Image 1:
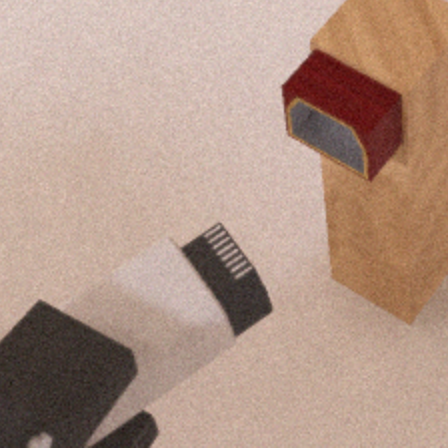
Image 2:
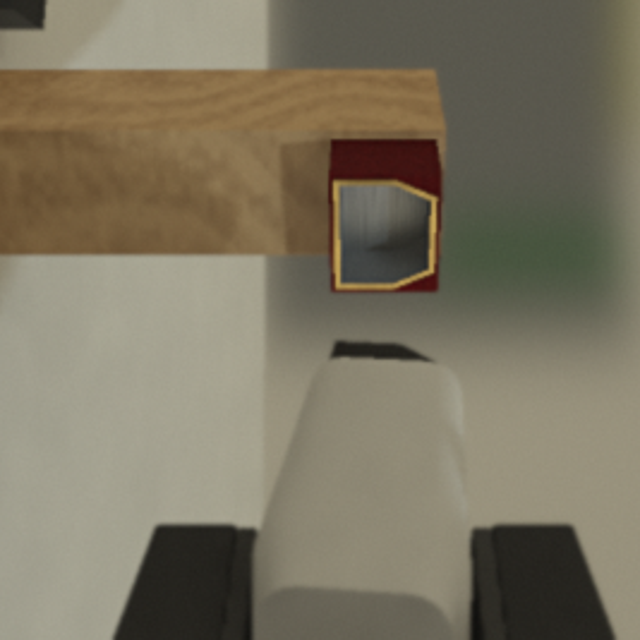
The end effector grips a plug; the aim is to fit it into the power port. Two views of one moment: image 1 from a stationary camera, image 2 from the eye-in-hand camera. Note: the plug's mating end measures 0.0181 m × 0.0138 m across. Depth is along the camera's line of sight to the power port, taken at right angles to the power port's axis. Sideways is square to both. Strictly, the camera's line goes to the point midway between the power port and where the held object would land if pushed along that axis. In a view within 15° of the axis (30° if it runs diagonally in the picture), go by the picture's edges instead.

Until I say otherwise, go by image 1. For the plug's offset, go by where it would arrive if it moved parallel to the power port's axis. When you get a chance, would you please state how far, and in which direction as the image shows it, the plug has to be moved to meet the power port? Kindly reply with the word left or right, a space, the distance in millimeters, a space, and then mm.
left 4 mm

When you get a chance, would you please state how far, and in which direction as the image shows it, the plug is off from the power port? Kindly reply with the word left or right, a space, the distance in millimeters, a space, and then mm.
right 4 mm

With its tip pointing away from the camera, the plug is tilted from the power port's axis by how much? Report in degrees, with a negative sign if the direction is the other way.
-13

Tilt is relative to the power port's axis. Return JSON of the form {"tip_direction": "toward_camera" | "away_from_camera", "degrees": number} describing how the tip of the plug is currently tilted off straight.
{"tip_direction": "toward_camera", "degrees": 13}

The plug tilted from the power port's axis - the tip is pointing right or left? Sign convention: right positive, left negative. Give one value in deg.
16

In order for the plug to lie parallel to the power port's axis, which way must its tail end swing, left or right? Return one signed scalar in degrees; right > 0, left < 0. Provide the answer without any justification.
16

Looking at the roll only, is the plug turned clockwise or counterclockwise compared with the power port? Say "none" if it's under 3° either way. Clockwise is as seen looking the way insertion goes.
none
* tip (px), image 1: [243, 261]
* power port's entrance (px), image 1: [326, 134]
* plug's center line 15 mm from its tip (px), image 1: [176, 306]
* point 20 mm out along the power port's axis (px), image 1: [267, 204]
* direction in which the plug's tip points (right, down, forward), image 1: [0.79, -0.51, 0.34]
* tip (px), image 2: [389, 412]
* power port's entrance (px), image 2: [384, 235]
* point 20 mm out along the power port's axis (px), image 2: [388, 320]
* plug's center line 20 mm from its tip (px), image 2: [377, 502]
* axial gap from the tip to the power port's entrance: 33 mm
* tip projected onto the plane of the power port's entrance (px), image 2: [383, 256]
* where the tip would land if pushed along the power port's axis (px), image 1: [342, 143]

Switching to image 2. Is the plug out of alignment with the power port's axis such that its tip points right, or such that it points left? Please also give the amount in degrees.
4° right

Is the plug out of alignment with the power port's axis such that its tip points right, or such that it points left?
right
